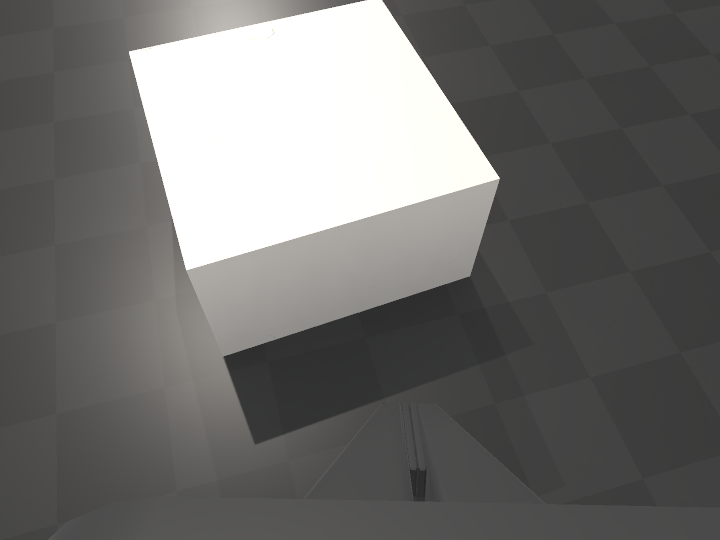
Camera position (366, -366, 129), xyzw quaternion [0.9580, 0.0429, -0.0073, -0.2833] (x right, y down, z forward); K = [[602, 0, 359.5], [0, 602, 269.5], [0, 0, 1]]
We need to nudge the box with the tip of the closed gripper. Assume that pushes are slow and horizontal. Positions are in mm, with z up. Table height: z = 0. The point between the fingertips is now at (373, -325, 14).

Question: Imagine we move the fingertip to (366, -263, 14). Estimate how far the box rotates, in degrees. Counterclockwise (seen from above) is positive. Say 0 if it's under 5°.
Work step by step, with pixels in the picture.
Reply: The push goes from (408, 414) to (392, 176).
In the picture, it goes mostly up.
The center of mass is at (305, 167). Projected to the push's height, it's at (306, 180).
The push's line passes right of the center of mass.
Pushing up, right of the center of mass, turns it counterclockwise.
Answer: 26
